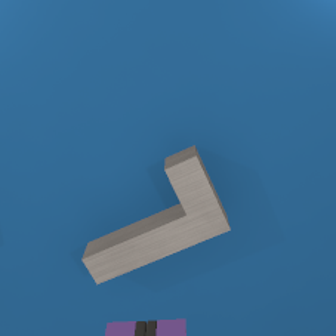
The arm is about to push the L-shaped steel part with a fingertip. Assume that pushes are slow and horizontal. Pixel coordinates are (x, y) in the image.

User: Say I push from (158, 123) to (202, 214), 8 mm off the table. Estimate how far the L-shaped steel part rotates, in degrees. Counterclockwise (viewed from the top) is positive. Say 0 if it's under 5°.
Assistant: -37
